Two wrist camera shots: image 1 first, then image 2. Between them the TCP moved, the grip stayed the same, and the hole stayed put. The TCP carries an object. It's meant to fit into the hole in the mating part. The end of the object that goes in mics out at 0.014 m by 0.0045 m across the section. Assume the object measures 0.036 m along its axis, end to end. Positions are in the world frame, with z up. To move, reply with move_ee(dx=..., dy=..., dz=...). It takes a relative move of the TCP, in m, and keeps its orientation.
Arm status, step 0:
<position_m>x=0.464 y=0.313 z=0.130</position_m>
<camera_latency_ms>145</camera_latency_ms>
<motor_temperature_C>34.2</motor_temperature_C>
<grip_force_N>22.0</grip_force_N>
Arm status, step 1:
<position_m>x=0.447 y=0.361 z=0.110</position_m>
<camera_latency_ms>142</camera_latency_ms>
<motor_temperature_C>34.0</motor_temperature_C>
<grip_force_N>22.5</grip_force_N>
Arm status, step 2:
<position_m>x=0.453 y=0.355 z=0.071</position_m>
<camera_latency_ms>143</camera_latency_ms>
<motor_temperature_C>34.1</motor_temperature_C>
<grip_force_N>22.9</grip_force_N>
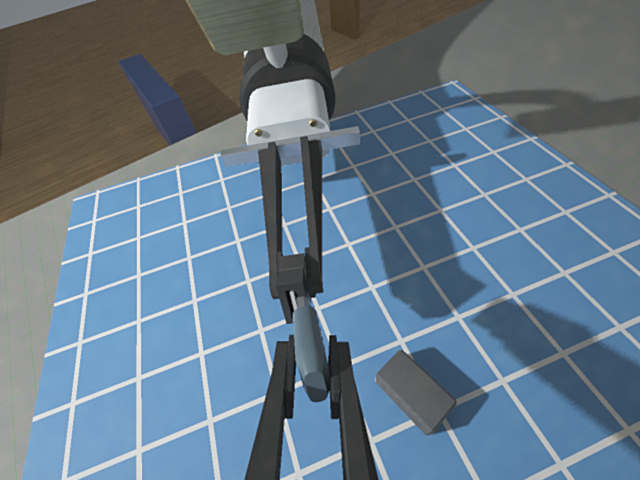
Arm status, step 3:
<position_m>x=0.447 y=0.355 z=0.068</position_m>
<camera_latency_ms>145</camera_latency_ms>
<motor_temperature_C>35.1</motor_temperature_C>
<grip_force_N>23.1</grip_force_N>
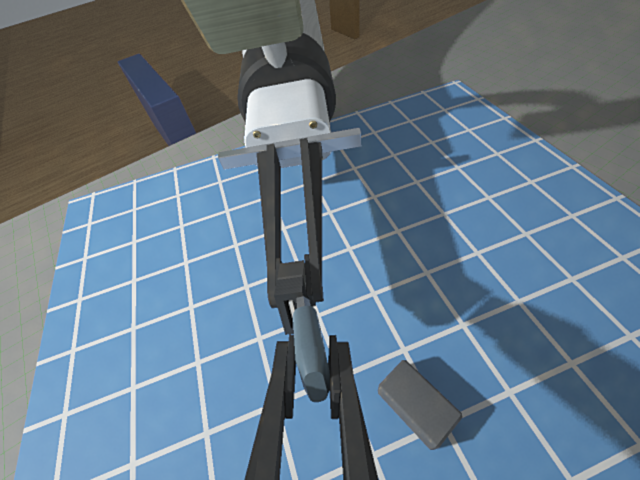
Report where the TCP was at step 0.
x=0.464 y=0.313 z=0.130
